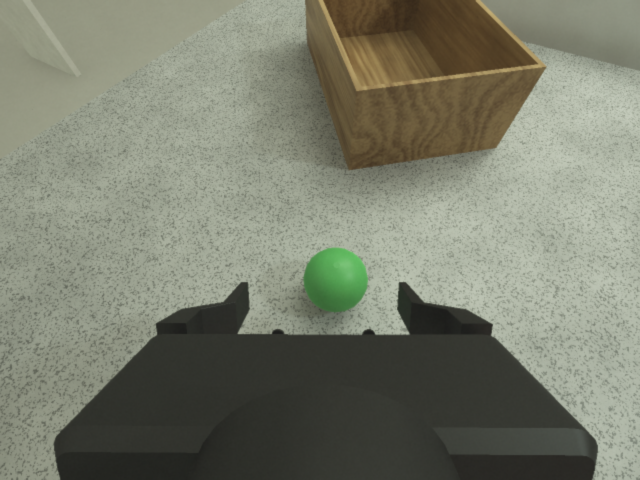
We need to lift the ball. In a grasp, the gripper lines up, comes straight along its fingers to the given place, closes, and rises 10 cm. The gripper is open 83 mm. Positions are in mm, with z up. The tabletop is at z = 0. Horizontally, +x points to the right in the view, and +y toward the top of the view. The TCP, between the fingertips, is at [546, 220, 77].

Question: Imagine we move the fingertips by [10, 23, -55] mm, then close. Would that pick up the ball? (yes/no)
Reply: yes

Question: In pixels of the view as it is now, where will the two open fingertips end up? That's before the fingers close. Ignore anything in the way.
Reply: [280, 293] and [391, 293]
